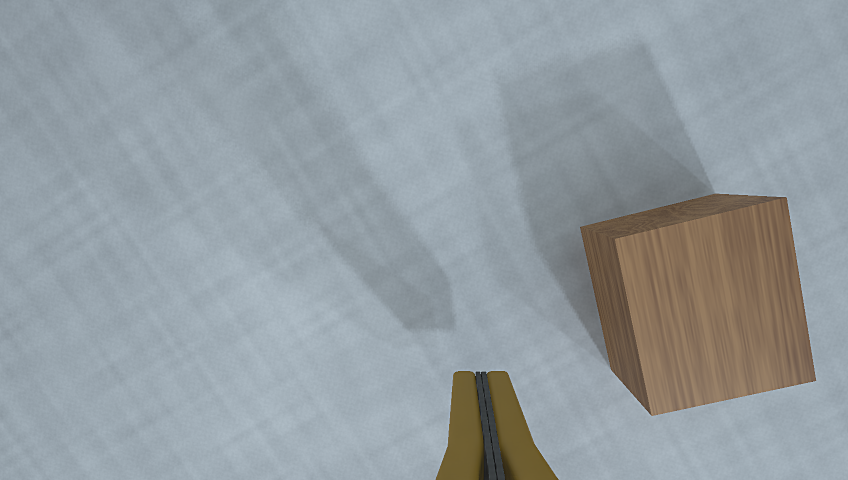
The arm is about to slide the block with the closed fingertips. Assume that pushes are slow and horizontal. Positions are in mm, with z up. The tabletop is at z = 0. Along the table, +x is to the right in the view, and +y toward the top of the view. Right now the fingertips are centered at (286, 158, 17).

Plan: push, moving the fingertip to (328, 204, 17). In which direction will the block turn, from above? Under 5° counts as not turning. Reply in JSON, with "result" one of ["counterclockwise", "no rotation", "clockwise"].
{"result": "clockwise"}
